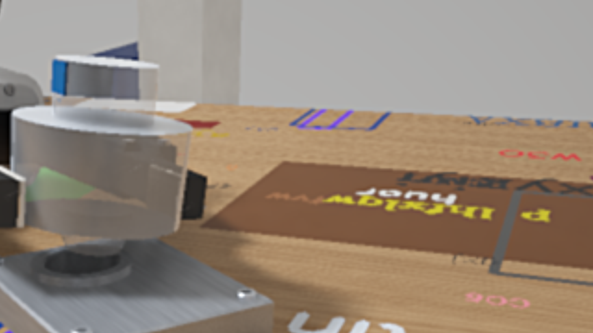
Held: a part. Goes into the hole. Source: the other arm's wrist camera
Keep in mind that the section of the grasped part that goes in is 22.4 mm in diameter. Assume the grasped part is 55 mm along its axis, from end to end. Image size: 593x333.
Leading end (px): x=92, y=248
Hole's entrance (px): x=81, y=260
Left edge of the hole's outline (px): x=44, y=262
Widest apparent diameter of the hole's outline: 74 px
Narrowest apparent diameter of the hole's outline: 24 px
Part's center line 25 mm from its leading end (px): x=99, y=167
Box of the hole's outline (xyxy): [44, 248, 118, 273]
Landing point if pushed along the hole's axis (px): x=93, y=257
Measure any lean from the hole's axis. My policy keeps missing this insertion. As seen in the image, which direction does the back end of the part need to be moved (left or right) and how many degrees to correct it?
Left, 7 degrees
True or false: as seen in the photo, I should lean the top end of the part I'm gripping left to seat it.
True
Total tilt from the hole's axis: 8 degrees
